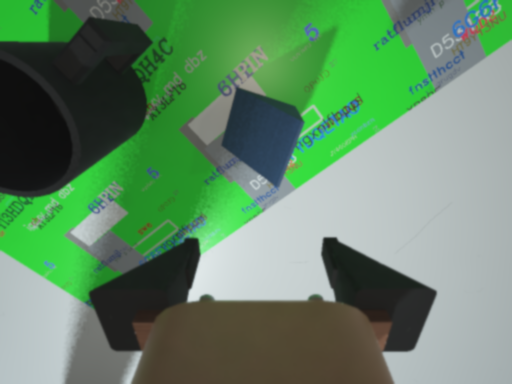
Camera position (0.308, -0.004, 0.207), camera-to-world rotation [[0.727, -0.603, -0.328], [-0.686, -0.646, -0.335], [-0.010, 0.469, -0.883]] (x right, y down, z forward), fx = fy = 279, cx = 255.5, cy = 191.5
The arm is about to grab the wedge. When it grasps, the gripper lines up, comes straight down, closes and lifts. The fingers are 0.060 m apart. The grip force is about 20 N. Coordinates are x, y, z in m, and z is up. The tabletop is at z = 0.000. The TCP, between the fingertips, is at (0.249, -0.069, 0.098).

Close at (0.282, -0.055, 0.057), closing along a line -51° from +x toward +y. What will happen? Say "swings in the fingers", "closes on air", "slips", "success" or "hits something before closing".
closes on air
